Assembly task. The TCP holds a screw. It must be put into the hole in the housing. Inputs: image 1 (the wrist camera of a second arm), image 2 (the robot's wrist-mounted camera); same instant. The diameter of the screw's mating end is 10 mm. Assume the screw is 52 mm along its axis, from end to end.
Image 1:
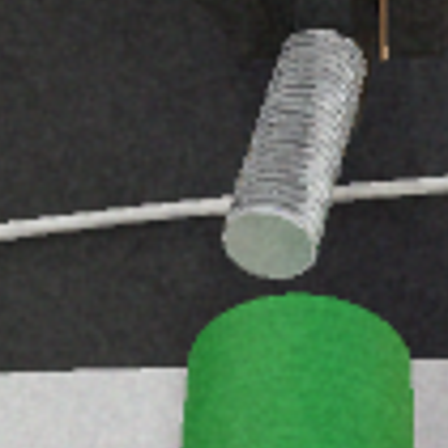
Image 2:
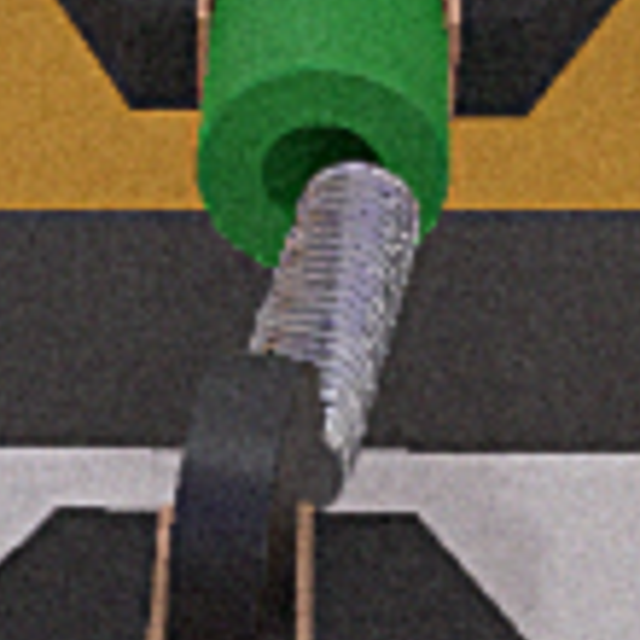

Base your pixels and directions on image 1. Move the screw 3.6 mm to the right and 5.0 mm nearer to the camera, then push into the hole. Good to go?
No. That move goes the wrong way. Tilt the screw's back end 10 deg to the left, pivoting on its tip. Shift the screw 3.6 mm to the right and 5.0 mm further from the camera. Then slide it straight in.
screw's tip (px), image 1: (268, 246)
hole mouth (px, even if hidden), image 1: (300, 370)
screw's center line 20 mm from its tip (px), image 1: (304, 123)
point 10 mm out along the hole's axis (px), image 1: (302, 299)
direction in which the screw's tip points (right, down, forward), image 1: [-0.17, 0.72, -0.67]
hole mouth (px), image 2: (322, 176)
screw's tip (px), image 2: (361, 212)
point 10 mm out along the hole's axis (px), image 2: (319, 245)
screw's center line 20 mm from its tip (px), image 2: (312, 366)
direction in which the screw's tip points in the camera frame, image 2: [0.18, -0.65, 0.74]
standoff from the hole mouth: 12.5 mm
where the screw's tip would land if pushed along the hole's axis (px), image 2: (363, 126)
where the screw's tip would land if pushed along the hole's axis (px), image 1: (264, 334)
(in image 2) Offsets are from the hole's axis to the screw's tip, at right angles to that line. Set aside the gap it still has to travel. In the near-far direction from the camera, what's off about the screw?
It's too near the camera.
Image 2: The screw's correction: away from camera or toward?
Away from the camera.
